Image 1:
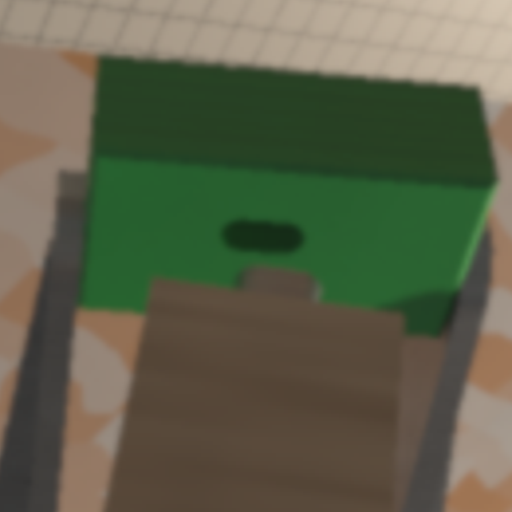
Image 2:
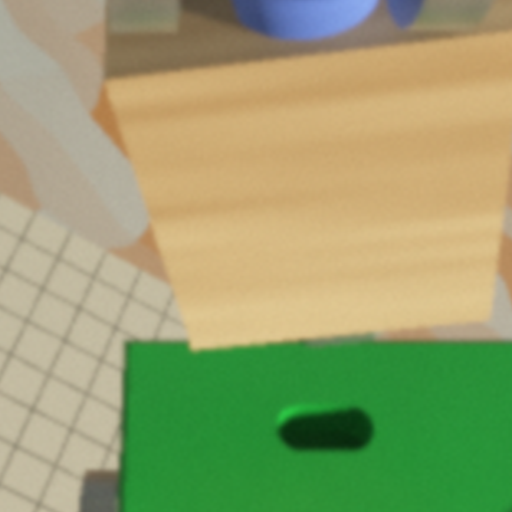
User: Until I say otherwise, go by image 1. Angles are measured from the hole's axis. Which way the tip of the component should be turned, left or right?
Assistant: It should be turned to the left.
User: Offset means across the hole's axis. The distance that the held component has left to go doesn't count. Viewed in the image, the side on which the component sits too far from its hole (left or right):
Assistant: Right
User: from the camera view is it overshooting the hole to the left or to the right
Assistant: to the right
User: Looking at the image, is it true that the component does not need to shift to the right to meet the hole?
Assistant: Yes
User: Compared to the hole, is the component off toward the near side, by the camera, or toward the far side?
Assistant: Toward the near side, 4.4 mm.
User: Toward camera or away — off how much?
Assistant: 4.4 mm toward the camera.
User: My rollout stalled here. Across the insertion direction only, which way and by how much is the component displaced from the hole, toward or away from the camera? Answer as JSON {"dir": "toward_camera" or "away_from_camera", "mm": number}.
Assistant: {"dir": "toward_camera", "mm": 4.4}
